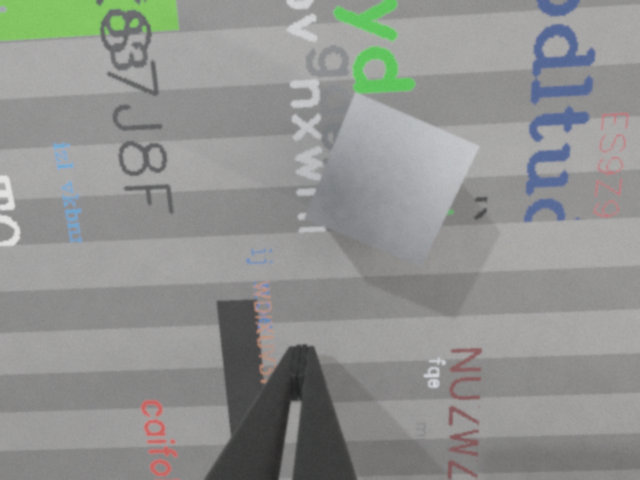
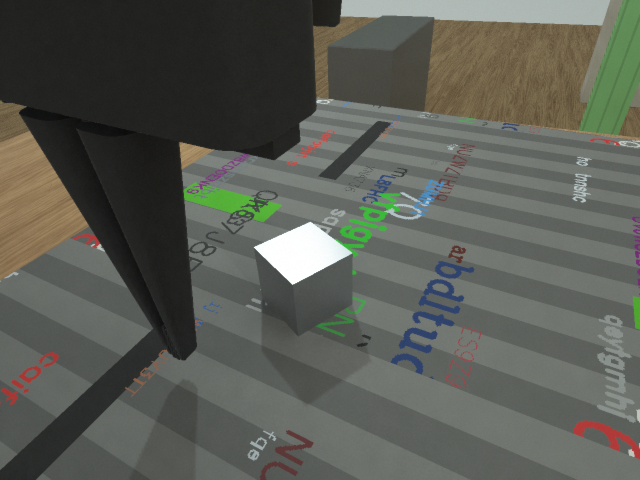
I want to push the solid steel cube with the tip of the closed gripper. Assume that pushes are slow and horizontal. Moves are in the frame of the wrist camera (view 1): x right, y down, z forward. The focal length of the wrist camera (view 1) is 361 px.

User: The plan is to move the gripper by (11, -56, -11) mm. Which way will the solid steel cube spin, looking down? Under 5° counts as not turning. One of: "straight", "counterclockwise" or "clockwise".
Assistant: clockwise

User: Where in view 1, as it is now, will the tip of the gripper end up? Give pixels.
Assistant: (334, 190)

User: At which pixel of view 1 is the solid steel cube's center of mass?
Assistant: (380, 181)
